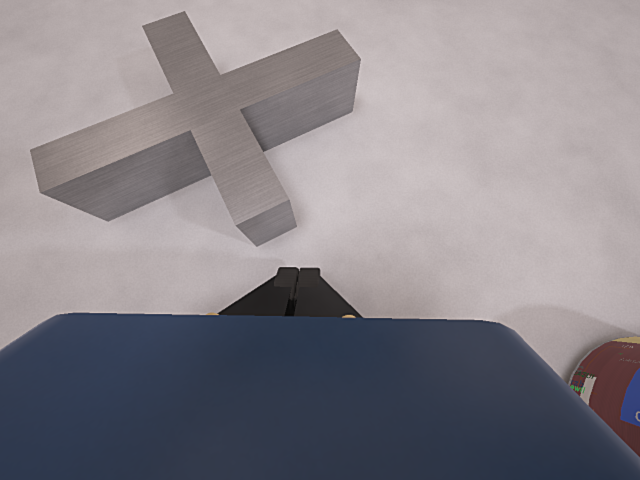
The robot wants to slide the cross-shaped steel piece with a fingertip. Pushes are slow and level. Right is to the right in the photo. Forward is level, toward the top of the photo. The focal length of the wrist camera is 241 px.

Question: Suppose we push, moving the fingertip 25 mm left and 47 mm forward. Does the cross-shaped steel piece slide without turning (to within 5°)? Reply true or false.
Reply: true

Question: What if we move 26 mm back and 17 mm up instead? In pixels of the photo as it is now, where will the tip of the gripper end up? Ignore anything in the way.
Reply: [293, 344]
